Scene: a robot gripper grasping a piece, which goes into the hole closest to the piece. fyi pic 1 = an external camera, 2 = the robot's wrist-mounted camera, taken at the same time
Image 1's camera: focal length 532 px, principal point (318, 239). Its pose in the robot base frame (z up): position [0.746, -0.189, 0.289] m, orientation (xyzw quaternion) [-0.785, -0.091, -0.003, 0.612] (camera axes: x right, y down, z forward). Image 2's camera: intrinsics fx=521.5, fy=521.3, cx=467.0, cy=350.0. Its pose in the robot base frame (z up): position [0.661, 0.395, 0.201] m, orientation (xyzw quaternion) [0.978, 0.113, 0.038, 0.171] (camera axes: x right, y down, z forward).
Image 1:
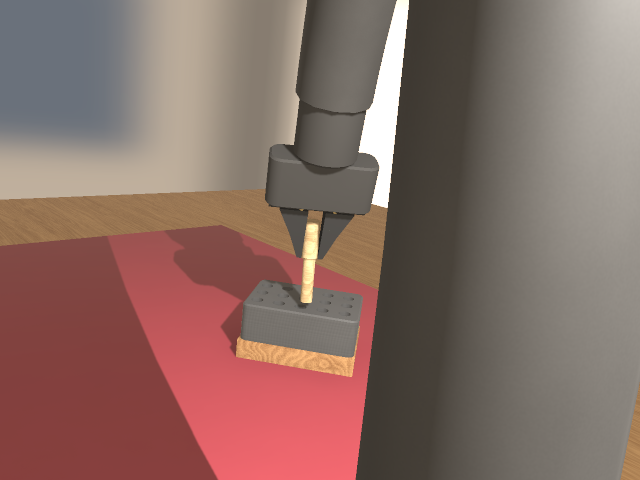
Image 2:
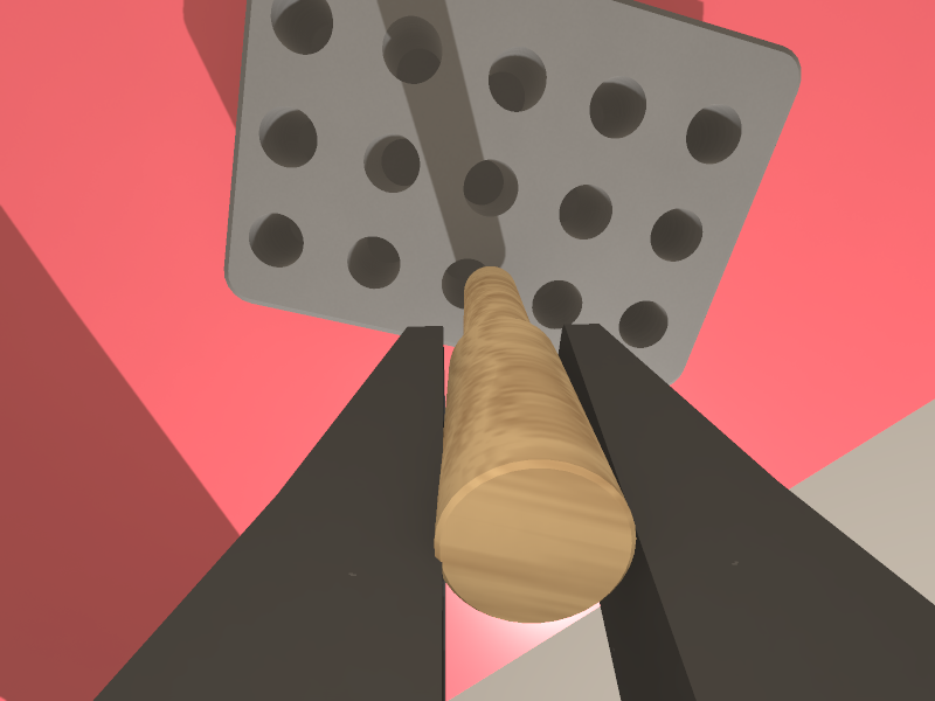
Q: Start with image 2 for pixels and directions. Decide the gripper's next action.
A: Swing the piece's tail end 2.0° right, pivoting on its leading end. Shift the piece 5.5 mm left. Then push it straight in.

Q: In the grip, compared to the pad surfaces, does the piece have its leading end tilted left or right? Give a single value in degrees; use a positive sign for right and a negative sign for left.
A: +2.0
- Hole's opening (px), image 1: (300, 306)
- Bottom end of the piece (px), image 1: (306, 300)
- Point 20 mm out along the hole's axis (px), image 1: (302, 289)
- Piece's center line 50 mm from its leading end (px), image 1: (309, 258)
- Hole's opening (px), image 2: (467, 284)
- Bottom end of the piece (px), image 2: (490, 292)
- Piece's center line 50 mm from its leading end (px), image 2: (503, 365)
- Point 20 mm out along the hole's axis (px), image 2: (470, 304)
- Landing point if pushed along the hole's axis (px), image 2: (488, 285)
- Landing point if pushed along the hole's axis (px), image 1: (305, 307)
